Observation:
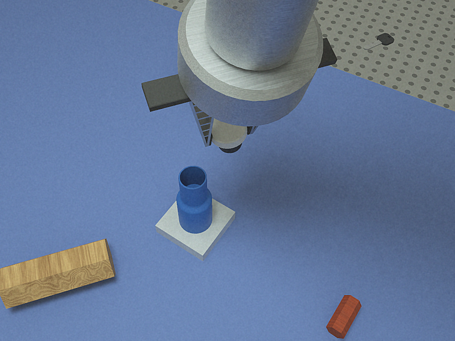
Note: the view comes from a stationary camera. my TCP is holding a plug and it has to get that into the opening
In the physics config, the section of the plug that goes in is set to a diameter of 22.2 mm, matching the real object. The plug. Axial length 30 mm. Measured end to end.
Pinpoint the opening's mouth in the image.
(192, 177)

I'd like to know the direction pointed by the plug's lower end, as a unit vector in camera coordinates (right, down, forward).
[0.08, 0.39, 0.92]

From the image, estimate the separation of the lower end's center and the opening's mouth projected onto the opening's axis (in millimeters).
32 mm

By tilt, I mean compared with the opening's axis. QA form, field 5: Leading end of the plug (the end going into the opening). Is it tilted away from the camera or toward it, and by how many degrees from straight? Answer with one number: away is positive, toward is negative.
11°

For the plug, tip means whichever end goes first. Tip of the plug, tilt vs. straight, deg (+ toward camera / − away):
-11°

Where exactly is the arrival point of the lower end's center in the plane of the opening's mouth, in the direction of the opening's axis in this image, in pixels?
(229, 164)

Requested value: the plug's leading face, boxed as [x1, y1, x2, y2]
[217, 131, 242, 153]

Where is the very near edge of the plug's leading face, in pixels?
(230, 153)

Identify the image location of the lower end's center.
(229, 142)

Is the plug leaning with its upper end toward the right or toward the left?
Its upper end is leaning toward the left.

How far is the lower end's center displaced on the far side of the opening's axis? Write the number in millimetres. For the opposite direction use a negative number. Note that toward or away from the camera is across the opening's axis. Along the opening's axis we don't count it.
13

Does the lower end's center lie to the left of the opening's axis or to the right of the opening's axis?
right

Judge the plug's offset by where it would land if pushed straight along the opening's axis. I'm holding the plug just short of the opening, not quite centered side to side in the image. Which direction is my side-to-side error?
Rightward.

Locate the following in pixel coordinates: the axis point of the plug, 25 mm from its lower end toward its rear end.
(227, 128)

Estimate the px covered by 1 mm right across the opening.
1.1

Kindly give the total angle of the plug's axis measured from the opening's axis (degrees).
13°
